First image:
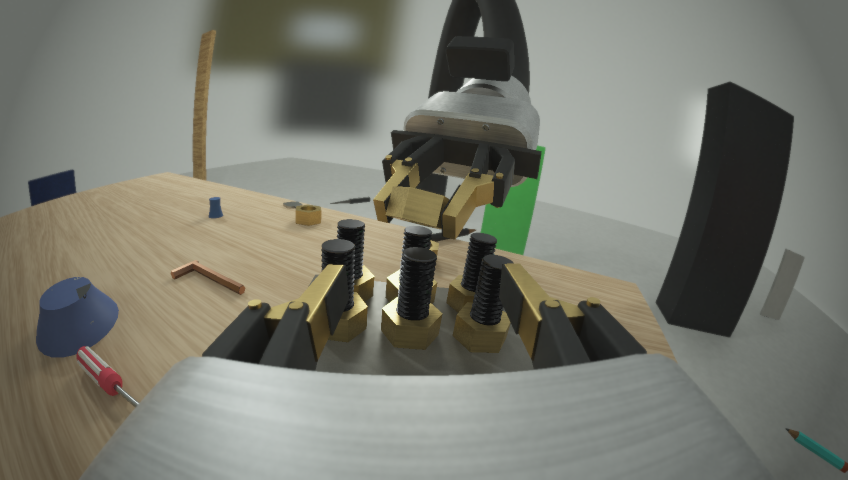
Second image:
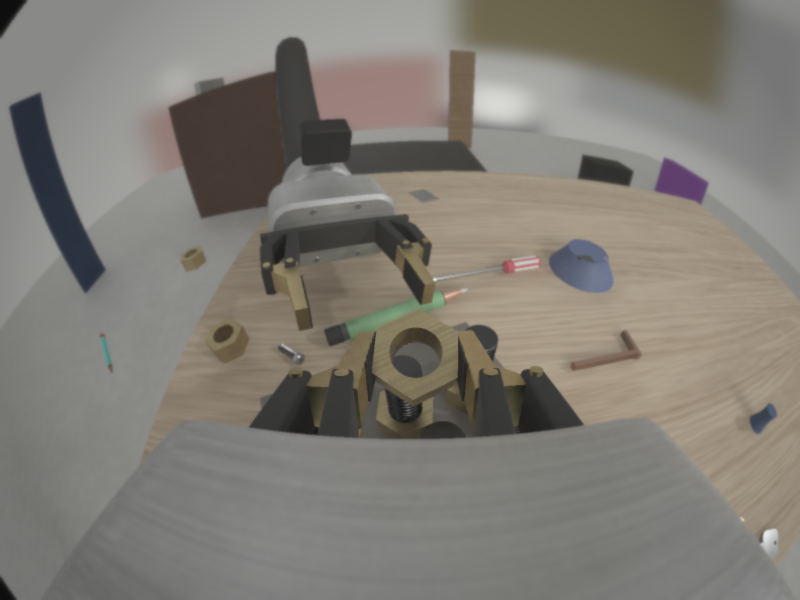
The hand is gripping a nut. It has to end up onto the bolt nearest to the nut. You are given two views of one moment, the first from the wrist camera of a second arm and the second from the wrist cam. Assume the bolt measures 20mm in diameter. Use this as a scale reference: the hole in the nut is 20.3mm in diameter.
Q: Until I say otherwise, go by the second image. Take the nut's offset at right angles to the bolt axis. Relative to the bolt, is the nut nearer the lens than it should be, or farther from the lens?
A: Nearer
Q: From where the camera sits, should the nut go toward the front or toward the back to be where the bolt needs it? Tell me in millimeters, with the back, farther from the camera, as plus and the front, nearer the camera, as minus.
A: +7.5 mm
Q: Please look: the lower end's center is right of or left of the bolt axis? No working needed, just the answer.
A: right
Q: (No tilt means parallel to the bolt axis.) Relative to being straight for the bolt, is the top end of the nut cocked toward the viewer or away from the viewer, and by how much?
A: Toward the viewer, 20°
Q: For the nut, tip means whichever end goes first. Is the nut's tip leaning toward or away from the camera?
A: It's leaning away from the camera.
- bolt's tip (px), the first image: (419, 253)
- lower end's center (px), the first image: (416, 223)
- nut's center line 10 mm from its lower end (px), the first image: (421, 206)
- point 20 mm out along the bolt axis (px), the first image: (424, 219)
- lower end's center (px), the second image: (416, 364)
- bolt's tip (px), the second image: (401, 370)
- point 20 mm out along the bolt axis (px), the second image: (399, 343)
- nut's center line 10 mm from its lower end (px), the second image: (416, 357)
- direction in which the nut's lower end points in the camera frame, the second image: [0.00, 0.45, 0.89]
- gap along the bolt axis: 14.3 mm
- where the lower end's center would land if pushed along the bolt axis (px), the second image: (416, 382)
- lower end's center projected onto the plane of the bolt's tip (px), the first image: (414, 246)
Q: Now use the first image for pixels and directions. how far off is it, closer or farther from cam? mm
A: farther, 9.2 mm
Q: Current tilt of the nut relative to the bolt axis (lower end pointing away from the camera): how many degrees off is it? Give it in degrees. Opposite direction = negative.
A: -19
